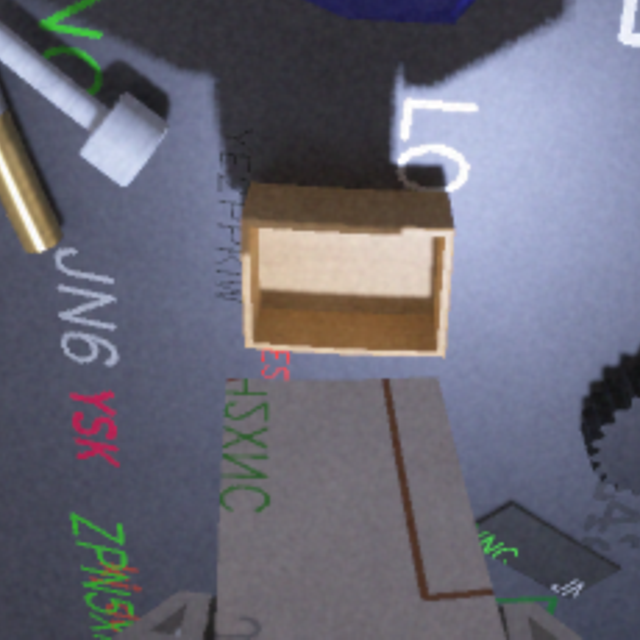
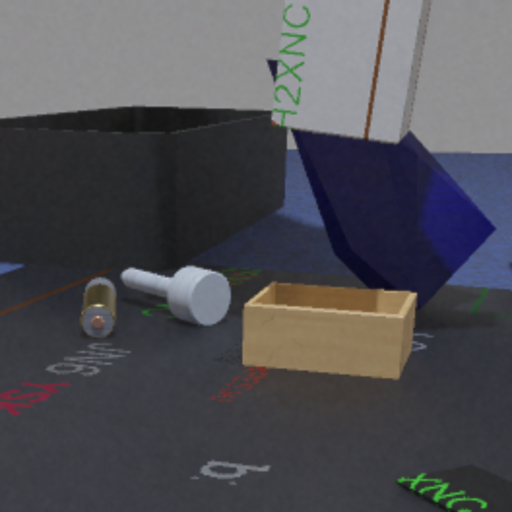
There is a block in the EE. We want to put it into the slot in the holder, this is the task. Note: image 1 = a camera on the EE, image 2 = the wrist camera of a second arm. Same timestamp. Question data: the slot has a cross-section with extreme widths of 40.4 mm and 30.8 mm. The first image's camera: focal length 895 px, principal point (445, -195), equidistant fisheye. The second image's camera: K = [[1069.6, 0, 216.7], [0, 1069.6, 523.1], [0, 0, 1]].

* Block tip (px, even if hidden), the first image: (332, 426)
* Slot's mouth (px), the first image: (345, 293)
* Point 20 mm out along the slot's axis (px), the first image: (342, 348)
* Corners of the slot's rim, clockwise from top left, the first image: (249, 226), (445, 236), (437, 351), (252, 342)
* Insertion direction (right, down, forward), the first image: [-0.07, -0.04, 1.00]
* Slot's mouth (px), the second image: (333, 298)
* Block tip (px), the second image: (341, 130)
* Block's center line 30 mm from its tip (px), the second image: (359, 7)
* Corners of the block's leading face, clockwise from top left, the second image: (273, 126), (291, 117), (406, 133), (396, 144)
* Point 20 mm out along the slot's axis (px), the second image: (338, 226)
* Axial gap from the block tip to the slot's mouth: 45.1 mm
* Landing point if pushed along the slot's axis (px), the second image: (330, 297)
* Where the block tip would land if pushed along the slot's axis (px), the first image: (341, 288)
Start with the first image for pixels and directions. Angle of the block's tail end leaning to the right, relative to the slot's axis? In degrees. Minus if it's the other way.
6
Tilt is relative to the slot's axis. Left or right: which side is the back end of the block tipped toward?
Right
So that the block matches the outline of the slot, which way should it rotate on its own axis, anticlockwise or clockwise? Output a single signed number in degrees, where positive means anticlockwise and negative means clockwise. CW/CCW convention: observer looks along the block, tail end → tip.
0
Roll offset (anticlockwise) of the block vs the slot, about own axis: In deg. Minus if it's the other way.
0
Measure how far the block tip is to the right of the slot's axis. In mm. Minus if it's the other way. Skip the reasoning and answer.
-1.0
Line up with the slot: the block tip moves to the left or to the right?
Right
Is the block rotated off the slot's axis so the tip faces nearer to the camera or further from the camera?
Nearer
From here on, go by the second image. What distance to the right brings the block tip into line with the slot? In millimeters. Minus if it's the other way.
0.7
